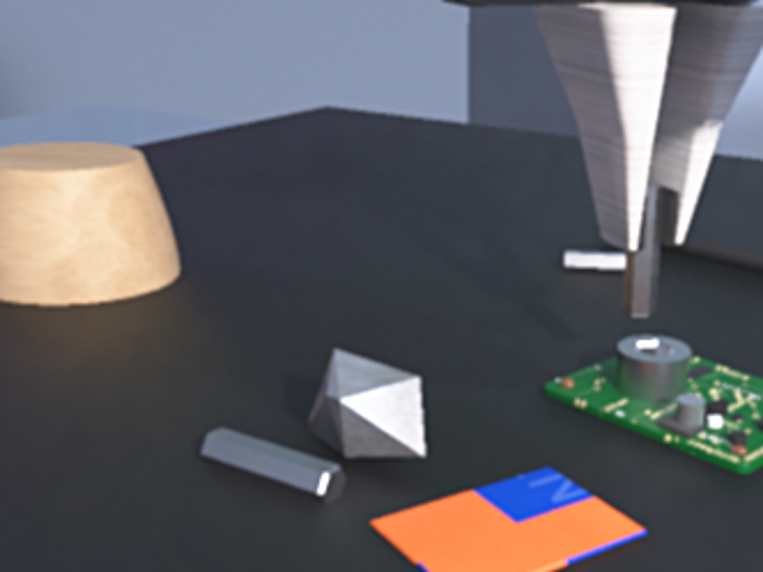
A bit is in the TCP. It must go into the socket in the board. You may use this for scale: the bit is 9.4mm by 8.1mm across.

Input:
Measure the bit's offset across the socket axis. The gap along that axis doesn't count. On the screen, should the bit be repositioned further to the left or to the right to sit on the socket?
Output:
It should be repositioned further to the right.
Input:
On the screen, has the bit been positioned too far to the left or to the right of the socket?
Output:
It has been positioned too far to the left.
